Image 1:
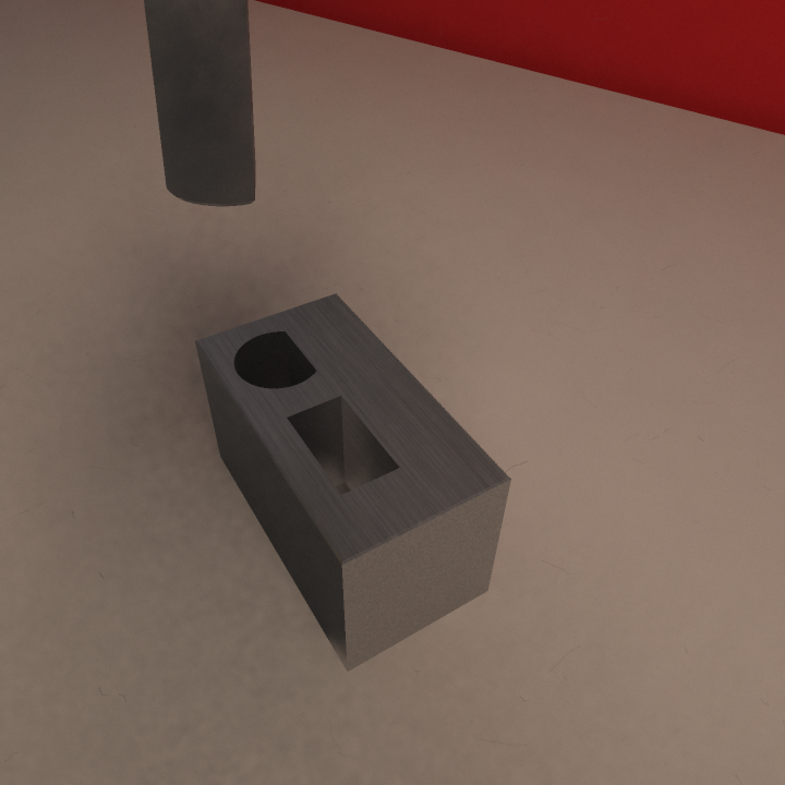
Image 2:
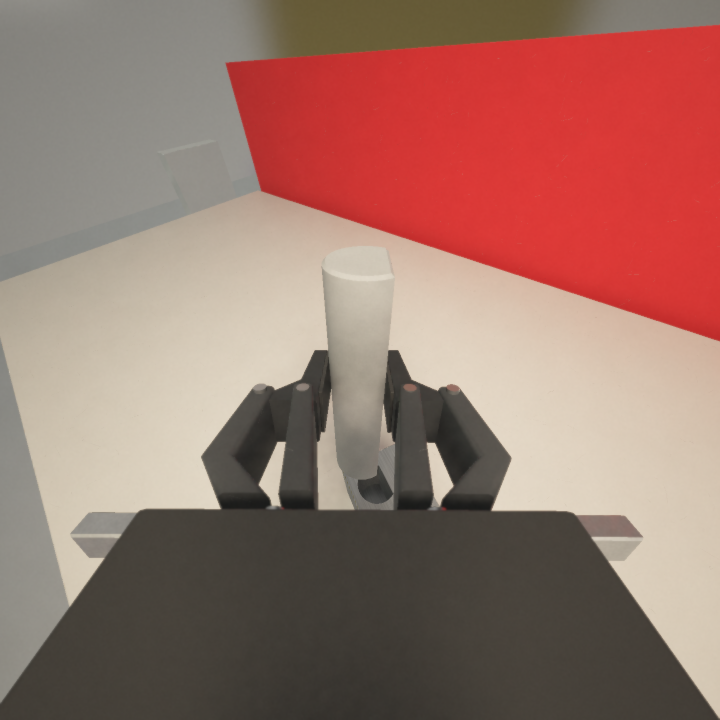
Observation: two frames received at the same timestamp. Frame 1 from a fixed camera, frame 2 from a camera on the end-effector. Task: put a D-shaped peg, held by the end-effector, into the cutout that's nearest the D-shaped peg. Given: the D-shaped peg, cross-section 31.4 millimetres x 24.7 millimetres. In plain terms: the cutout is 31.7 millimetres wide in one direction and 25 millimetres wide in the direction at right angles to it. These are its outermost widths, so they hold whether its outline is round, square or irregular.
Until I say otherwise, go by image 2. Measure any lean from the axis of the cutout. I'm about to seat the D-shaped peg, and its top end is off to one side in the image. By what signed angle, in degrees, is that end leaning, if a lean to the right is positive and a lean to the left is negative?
4°

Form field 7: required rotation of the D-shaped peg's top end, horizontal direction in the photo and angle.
Left, 4°

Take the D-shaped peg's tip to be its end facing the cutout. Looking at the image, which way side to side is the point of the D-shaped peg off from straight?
Left

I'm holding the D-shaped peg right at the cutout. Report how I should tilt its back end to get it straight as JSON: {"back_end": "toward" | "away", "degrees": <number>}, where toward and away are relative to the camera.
{"back_end": "toward", "degrees": 8}

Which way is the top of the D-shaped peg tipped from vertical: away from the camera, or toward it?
away

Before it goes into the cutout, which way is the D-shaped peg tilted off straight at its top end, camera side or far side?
Far side

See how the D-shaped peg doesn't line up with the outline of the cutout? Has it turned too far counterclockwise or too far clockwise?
clockwise

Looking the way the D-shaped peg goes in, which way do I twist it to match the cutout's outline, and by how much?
Counterclockwise, 24°

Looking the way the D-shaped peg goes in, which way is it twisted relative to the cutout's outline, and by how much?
Clockwise, 24°

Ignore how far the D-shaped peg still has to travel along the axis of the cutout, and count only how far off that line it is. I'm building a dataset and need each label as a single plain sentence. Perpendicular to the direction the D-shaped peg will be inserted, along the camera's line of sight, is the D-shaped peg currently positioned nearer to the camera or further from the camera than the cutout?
It is positioned nearer to the camera.

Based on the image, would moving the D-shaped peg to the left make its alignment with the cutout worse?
Yes

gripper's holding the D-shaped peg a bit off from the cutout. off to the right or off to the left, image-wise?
to the left

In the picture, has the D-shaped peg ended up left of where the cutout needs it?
Yes
